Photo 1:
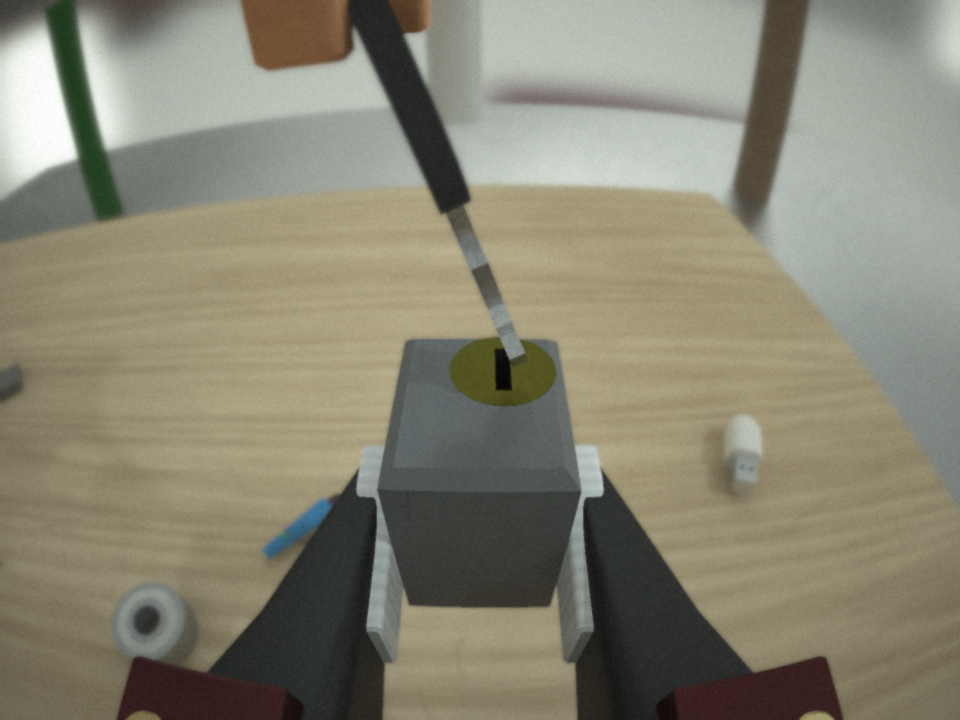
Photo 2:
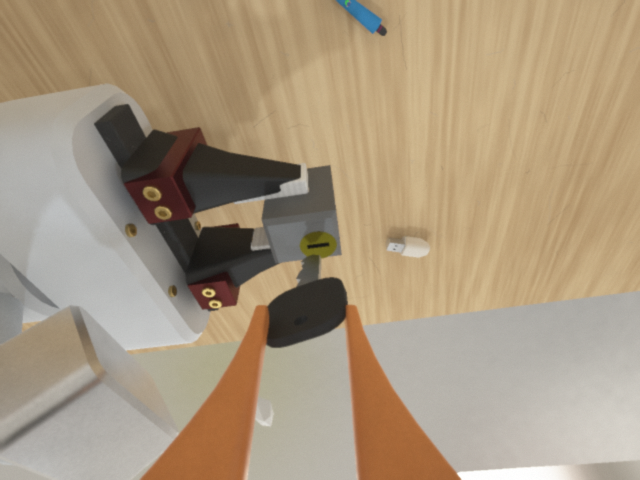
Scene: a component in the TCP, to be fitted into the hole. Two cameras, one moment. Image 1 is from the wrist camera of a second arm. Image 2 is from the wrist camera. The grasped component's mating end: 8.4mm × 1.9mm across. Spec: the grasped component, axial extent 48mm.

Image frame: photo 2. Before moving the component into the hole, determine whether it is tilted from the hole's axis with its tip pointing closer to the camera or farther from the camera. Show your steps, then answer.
If it were straight, the component would be seen about 44° from end-on
It's seen about 24° from end-on
Its tail end leans 44 - 24 = 20° closer to the camera, so its tip points farther from the camera
Final answer: farther
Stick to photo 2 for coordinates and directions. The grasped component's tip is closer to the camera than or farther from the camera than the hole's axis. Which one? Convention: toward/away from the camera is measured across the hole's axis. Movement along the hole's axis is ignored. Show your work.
Photo 2: tip at x=310, y=257, hole at x=318, y=245
Photo 1: tip at x=517, y=358, hole at x=502, y=368
Let g be the gap along the axis, d the offset away from photo 2's camera, and s the offset to the right in photo 2
s ≈ -3.1 mm
In photo 2 it looks 4.5 mm out along the axis: 0.67 g + 0.74 d + 0.01 s = 4.5
In photo 1 it looks 1.7 mm across the axis (right is positive): 1.0 d + 0.08 s = 1.7
Solving: g = 4.6 mm, d = 1.9 mm
Final answer: farther
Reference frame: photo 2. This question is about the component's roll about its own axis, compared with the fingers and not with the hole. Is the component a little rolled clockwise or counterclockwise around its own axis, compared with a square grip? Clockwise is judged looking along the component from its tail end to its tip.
counterclockwise
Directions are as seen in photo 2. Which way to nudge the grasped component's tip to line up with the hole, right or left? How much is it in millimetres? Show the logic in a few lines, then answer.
Tip at x=310, y=257, hole at x=318, y=245
Gap along the axis ≈ 4.6 mm
Pushed straight in, it lands at x=310, y=249
Its miss has a component of 8.1 px left
Scale that way ≈ 2.58 px/mm
Offset = 8.1 / 2.58 = 3.1 mm
Final answer: right, 3.1 mm
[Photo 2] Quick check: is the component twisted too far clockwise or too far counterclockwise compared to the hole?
counterclockwise
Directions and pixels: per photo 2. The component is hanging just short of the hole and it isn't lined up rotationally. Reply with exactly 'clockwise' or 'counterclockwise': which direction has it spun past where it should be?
counterclockwise
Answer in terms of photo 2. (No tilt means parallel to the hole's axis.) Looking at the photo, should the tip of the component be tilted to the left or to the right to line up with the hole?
To the left.
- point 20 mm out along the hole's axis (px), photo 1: x=507, y=232
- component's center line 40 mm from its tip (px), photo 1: x=376, y=37
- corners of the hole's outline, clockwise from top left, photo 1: x=494, y=348, x=509, y=349, x=512, y=390, x=495, y=390
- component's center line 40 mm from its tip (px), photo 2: x=303, y=319
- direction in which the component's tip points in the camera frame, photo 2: [0.02, -0.36, 0.93]
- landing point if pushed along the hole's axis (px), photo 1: x=515, y=385
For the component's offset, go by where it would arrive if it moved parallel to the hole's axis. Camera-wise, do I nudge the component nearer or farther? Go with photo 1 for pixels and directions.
farther
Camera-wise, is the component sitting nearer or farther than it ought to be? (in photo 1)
nearer
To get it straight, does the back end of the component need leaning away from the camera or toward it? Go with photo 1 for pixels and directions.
Away from the camera
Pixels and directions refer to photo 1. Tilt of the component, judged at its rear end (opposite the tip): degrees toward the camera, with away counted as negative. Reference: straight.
2°
